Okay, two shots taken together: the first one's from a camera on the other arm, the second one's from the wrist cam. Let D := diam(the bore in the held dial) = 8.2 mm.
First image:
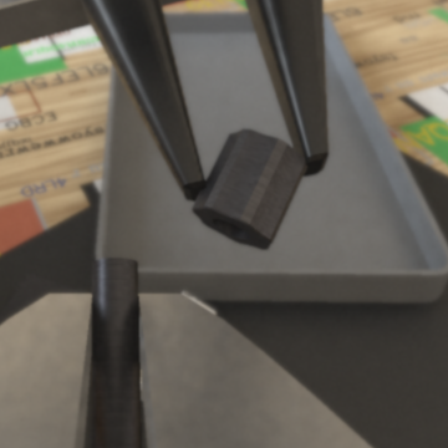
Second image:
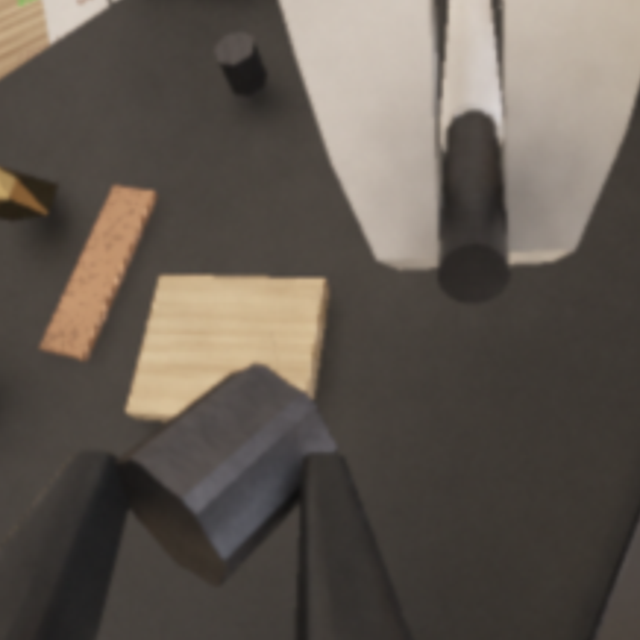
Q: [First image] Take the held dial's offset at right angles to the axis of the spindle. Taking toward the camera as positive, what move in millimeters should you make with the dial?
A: 15 mm
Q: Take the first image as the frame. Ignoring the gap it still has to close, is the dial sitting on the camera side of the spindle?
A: No
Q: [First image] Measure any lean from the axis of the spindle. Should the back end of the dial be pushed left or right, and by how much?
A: Left, 29°
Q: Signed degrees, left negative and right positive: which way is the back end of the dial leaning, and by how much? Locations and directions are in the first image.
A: +29°
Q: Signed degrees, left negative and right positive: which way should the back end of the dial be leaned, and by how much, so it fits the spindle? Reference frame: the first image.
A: -29°
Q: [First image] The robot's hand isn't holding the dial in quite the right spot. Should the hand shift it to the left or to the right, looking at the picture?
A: It should shift it to the left.
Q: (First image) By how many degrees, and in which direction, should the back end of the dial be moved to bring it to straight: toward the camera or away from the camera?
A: 2°, away from the camera
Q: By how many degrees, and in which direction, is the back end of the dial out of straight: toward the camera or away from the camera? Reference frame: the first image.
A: 2°, toward the camera
